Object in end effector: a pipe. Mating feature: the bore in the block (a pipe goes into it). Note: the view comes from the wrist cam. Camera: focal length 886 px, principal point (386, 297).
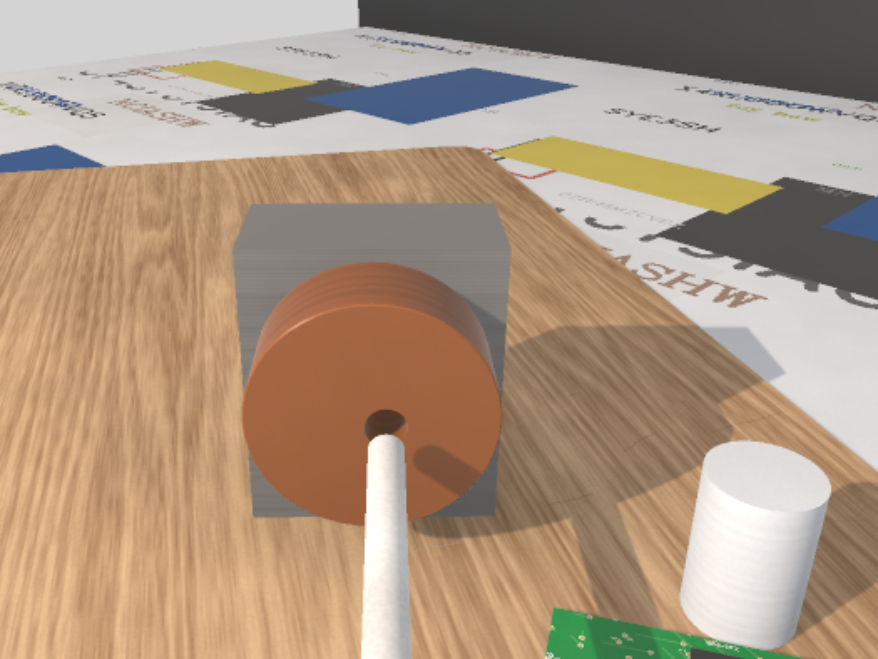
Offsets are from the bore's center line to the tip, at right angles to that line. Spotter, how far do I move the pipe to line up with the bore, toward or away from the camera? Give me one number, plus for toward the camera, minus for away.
+0.8 mm
